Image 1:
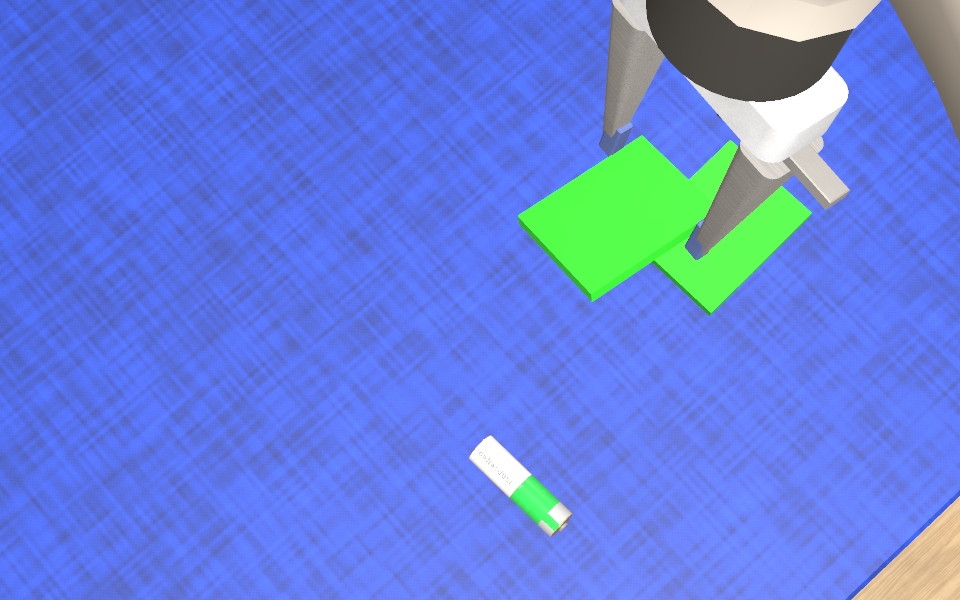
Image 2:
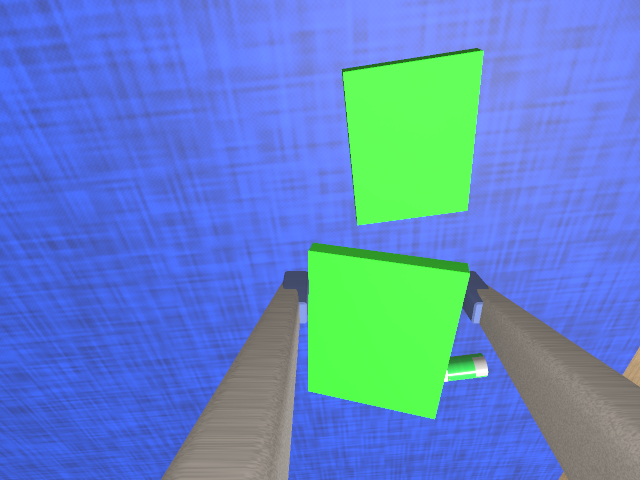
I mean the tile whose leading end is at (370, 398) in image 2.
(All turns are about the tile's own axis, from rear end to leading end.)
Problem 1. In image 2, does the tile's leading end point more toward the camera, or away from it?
away
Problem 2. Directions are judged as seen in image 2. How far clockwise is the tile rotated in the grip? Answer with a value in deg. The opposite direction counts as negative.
14
